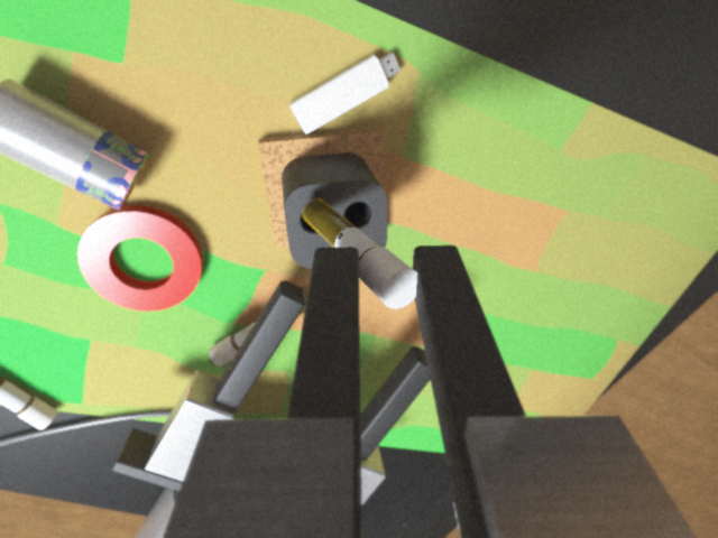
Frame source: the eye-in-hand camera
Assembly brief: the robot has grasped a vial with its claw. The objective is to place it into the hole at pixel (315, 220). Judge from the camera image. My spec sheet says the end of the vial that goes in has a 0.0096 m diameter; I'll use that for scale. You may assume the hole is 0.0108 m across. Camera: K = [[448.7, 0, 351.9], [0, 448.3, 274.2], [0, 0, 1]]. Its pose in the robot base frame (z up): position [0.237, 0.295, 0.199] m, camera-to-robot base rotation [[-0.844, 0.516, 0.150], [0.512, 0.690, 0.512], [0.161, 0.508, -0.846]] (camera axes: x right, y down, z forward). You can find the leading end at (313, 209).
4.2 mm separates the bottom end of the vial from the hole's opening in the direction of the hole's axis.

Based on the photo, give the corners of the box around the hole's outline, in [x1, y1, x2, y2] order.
[300, 206, 329, 233]

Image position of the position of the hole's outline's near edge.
(312, 207)

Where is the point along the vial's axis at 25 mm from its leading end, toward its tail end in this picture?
(342, 235)

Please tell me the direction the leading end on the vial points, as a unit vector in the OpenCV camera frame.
[-0.44, -0.45, 0.78]

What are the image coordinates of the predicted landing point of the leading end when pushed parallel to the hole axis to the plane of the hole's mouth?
(312, 205)

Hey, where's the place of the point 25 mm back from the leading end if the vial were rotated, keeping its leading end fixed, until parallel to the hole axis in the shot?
(320, 239)

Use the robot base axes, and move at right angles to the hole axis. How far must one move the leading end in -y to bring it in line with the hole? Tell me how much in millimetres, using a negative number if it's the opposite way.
-5.7

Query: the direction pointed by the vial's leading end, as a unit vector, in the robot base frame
[0.26, -0.14, -0.96]

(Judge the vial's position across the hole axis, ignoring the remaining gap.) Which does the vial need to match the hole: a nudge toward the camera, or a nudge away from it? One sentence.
It needs a nudge away from the camera.

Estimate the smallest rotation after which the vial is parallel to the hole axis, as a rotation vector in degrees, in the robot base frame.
[8, 15, 0]

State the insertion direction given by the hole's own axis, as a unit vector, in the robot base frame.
[0.00, 0.00, -1.00]

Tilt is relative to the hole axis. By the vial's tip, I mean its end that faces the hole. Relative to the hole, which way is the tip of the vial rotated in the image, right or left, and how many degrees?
Left, 17 degrees
